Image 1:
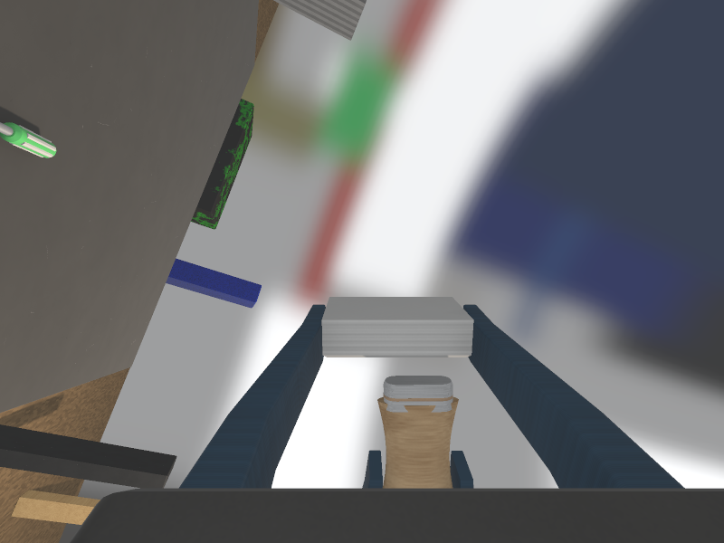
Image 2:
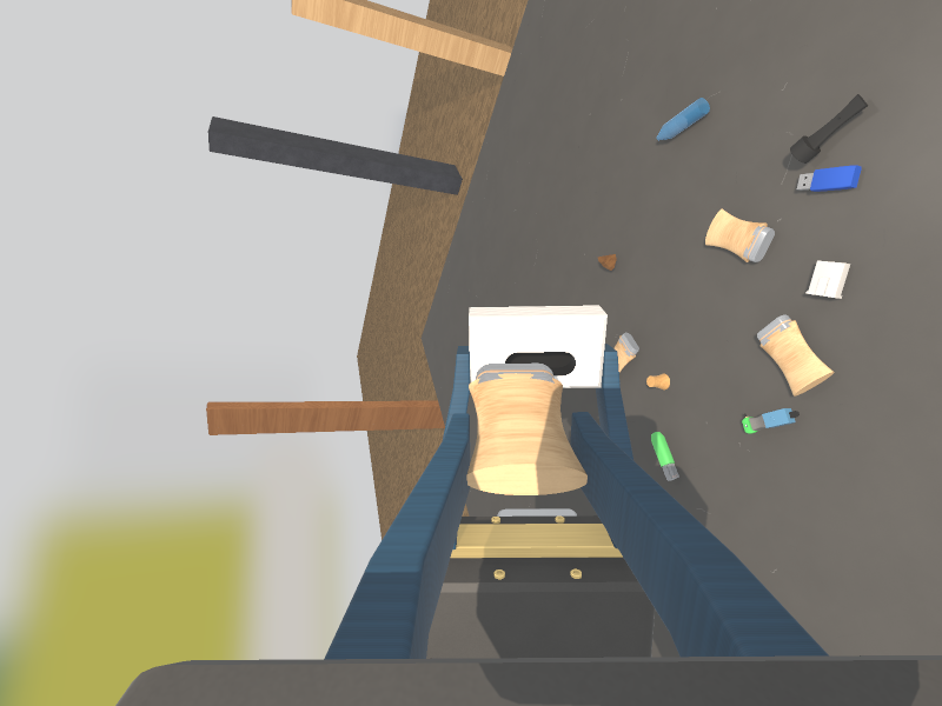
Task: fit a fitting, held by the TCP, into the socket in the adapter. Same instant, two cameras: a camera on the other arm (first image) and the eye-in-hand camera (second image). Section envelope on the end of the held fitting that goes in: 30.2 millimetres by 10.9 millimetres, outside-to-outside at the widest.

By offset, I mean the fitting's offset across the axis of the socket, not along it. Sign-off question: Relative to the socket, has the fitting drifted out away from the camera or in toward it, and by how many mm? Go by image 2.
In toward the camera, 5.6 mm
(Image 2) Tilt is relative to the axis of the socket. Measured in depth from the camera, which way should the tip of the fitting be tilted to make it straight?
Away from the camera
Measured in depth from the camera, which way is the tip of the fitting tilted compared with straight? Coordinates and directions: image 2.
Toward the camera
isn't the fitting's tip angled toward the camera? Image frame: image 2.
yes
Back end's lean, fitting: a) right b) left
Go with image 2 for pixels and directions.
b
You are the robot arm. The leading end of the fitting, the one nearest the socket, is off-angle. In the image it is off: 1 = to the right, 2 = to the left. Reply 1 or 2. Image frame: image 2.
1
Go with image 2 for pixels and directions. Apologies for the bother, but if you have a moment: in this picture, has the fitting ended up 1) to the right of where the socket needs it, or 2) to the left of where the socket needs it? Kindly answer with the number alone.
2
